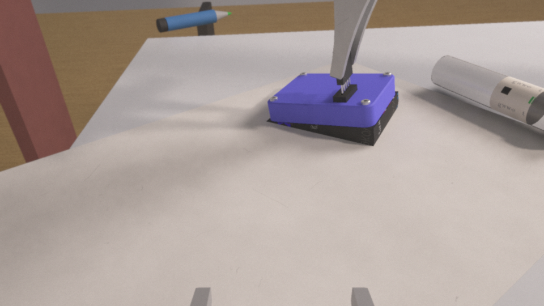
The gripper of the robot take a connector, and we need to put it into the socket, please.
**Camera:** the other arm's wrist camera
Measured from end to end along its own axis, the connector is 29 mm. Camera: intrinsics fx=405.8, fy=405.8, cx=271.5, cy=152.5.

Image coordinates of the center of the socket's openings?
(345, 90)
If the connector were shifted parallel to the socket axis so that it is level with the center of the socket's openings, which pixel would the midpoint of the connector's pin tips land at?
(346, 91)
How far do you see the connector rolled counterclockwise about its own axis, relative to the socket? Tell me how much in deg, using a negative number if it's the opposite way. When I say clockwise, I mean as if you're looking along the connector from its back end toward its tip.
0
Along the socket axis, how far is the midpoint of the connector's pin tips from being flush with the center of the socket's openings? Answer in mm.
2 mm
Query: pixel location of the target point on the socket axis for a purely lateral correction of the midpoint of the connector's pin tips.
(344, 87)
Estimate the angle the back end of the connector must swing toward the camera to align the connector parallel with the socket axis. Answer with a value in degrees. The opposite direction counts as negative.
-4
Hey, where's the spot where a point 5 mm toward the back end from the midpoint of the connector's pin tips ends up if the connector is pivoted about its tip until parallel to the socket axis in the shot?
(345, 81)
